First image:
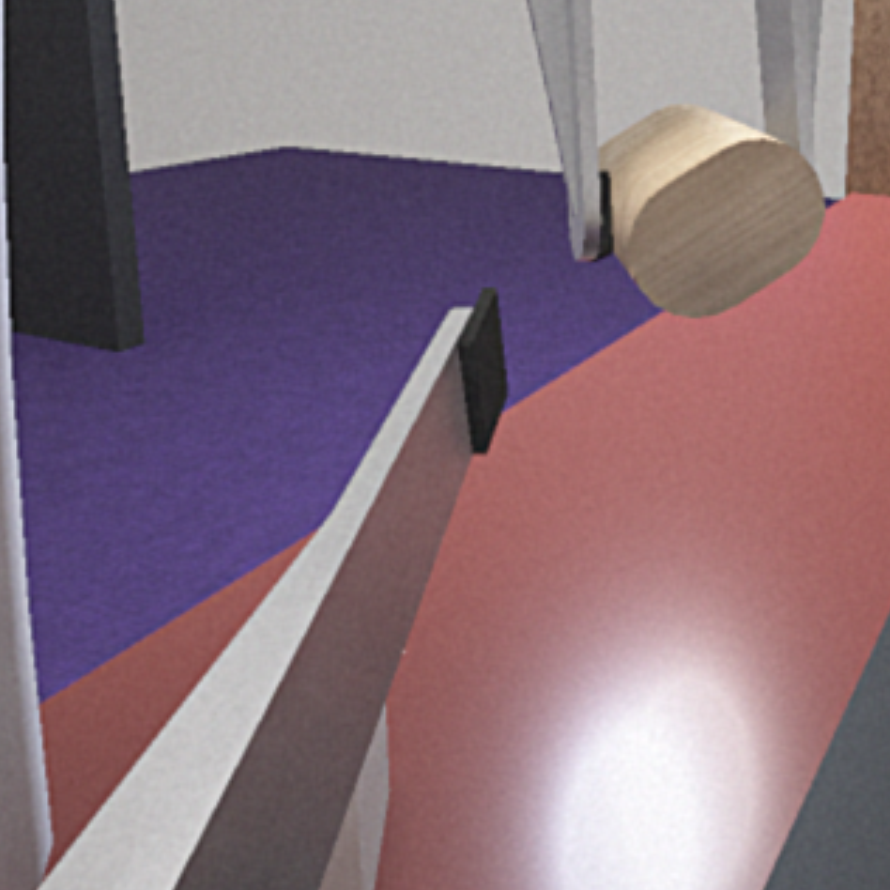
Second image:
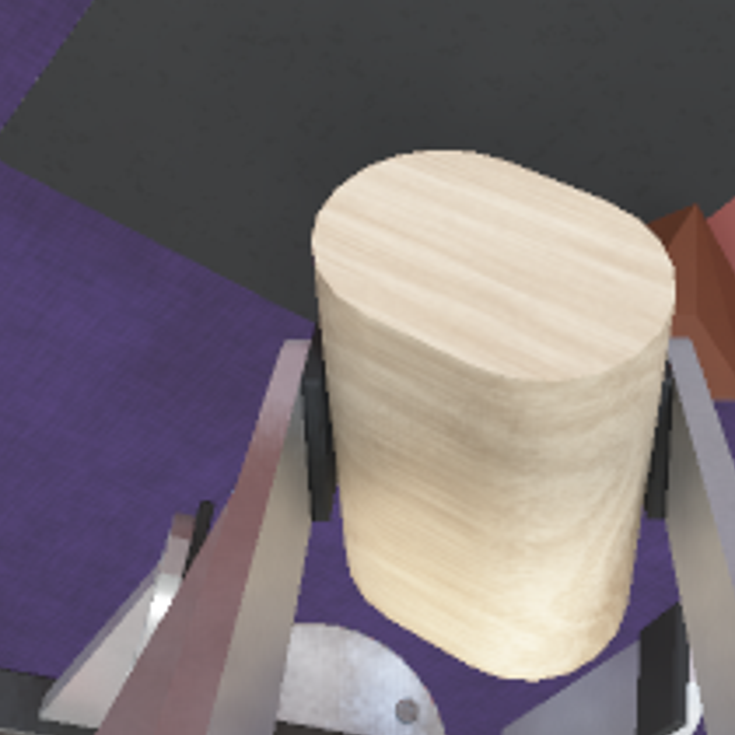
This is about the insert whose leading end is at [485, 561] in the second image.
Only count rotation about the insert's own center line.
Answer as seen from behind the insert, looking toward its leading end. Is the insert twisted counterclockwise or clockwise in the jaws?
clockwise
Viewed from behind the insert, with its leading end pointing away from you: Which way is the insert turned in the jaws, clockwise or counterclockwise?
clockwise
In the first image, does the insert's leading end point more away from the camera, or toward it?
toward
